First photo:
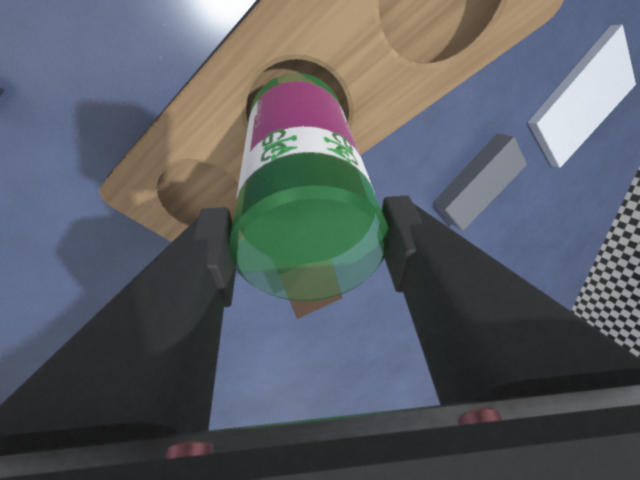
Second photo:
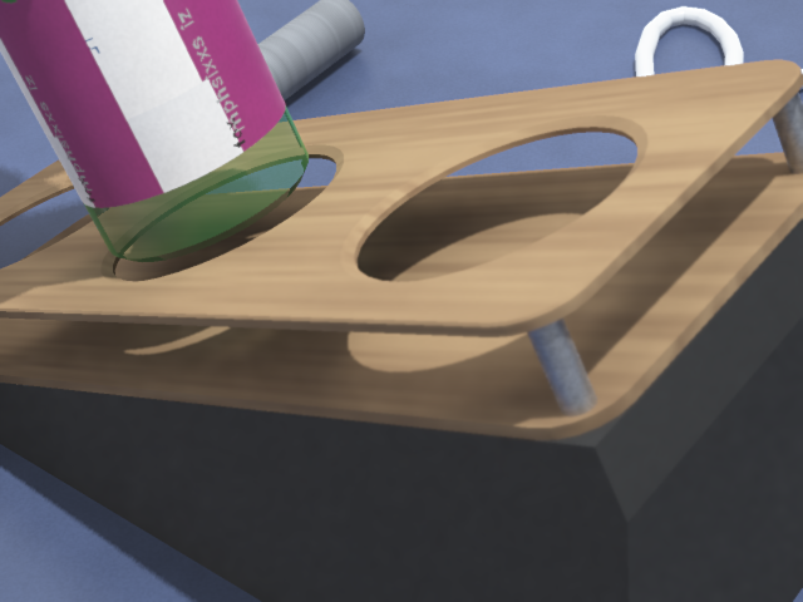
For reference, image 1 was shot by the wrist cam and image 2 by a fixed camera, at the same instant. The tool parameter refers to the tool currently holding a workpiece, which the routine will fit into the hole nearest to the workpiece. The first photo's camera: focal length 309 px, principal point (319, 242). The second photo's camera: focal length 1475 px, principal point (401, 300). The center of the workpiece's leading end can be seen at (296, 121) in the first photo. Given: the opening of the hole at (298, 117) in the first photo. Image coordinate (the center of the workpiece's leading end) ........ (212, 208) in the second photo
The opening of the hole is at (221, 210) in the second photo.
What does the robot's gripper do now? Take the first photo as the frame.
Tilt the workpiece's tail end 2° to the left, pivoting on its leading end. Then guide it straight in.
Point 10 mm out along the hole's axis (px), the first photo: (298, 127)
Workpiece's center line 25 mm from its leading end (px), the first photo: (299, 147)
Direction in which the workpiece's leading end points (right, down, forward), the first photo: [-0.10, -0.69, 0.72]
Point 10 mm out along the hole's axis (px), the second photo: (198, 164)
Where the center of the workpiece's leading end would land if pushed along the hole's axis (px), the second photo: (214, 212)
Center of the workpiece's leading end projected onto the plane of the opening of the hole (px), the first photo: (296, 120)
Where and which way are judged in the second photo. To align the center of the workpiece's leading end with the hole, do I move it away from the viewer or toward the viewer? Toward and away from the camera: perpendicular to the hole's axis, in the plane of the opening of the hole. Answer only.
Toward
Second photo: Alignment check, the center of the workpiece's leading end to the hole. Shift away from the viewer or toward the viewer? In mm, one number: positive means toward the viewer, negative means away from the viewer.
1
